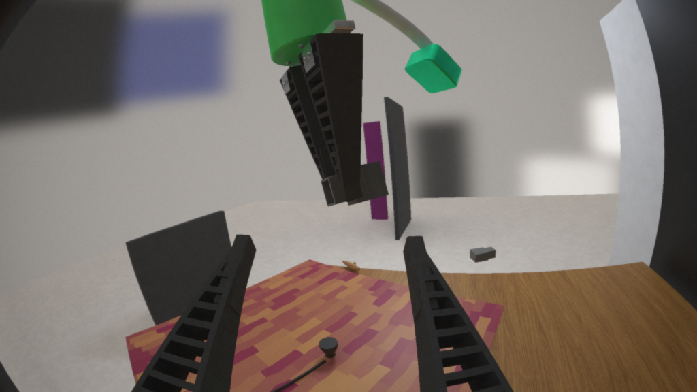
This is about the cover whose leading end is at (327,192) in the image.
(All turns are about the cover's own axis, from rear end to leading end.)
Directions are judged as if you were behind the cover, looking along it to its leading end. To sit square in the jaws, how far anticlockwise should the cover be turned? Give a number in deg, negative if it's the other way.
13.9
